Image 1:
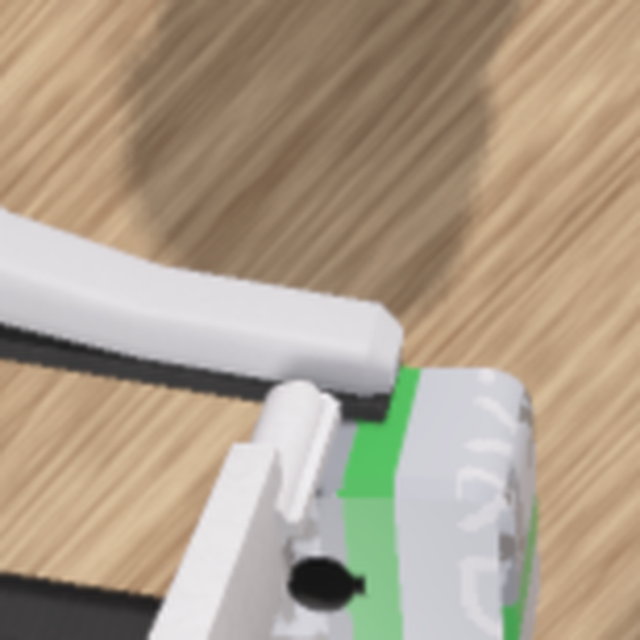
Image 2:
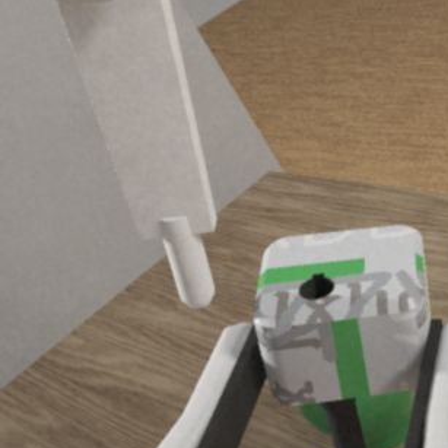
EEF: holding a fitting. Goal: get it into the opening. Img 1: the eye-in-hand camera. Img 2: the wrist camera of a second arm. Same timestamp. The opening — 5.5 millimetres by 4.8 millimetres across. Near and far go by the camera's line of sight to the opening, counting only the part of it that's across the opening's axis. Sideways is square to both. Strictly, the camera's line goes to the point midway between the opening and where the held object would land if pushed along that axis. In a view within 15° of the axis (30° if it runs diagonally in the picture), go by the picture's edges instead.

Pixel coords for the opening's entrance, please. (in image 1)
[320, 584]

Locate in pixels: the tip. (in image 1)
[301, 398]

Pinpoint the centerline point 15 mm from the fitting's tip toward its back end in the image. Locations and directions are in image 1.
[256, 523]

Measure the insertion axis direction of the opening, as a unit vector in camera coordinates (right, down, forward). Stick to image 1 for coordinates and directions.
[0.00, -0.51, 0.86]

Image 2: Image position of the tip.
[200, 301]

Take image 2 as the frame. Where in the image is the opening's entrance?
[316, 287]

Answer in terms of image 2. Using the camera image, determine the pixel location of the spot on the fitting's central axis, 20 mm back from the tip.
[166, 182]

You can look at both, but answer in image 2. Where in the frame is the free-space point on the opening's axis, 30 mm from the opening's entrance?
[281, 101]

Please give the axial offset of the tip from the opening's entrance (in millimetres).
0.2 mm

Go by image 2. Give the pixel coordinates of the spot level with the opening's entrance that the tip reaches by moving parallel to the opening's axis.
[200, 302]

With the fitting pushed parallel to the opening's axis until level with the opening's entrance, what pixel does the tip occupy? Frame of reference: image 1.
[301, 397]

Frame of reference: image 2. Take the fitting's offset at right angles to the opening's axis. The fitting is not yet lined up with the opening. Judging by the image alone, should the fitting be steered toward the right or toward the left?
Toward the right

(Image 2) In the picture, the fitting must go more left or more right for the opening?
More right

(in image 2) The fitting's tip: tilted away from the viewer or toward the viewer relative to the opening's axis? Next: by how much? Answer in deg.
away, 1 degree

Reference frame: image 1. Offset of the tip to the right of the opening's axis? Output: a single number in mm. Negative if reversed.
-5.0

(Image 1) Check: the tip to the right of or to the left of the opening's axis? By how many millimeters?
left, 5.0 mm

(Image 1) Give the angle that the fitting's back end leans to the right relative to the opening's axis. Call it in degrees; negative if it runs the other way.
-1

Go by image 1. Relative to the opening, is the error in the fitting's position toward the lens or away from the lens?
Toward the lens

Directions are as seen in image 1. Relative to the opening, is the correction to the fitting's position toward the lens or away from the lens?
Away from the lens

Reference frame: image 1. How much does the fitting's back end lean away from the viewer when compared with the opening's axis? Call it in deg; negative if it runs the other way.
0
